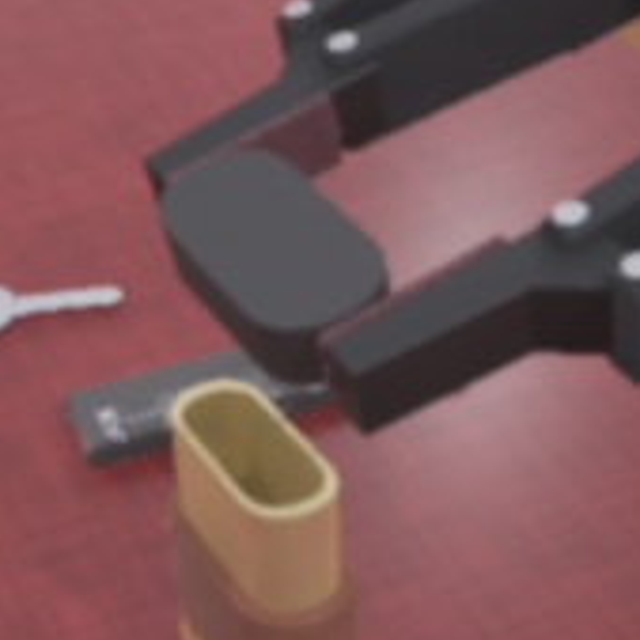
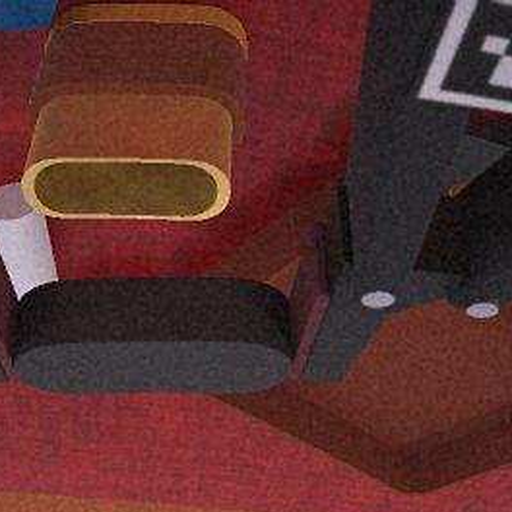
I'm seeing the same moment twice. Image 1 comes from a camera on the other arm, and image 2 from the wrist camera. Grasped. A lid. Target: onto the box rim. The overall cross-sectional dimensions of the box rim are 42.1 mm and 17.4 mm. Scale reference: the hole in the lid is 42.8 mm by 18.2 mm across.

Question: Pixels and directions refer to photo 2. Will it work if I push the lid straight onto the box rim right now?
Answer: No. Swing the lid's tail end 4 degrees left and 11 degrees closer to the camera, pivoting on its leading end. Shift the lid 8 mm left and 4 mm farther from the camera. Then slide it straight on.
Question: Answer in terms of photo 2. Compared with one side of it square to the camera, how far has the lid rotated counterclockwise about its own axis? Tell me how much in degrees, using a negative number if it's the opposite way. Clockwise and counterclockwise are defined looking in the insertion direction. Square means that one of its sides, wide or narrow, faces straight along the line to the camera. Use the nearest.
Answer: 2
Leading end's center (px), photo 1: (281, 292)
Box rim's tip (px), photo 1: (251, 445)
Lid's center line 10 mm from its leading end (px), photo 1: (269, 244)
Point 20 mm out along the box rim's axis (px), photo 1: (244, 352)
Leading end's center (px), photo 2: (153, 307)
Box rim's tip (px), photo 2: (125, 189)
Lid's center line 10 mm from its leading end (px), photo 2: (152, 358)
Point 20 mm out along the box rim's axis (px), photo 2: (115, 258)
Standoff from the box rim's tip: 35 mm
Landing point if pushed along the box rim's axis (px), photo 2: (165, 178)
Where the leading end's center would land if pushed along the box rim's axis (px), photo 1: (290, 463)
